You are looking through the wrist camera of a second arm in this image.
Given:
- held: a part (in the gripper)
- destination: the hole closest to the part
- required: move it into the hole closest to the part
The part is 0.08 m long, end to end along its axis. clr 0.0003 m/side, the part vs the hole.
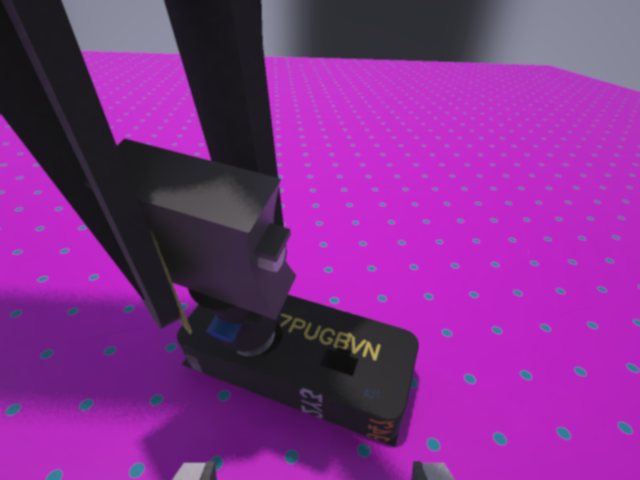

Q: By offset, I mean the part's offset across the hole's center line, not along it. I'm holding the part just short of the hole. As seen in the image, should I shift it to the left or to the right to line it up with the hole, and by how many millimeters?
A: To the right, 2.5 mm
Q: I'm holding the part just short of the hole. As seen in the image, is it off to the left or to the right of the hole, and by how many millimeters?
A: To the left, 2.5 mm
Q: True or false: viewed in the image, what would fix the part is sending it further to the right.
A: True
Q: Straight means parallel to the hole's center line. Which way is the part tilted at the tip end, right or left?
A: Right
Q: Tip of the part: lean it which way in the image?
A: Left
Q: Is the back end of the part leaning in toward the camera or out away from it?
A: toward
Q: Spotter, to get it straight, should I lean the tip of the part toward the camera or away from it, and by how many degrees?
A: Toward the camera, 11°
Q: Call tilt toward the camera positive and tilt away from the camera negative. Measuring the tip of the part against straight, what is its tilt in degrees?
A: -11°
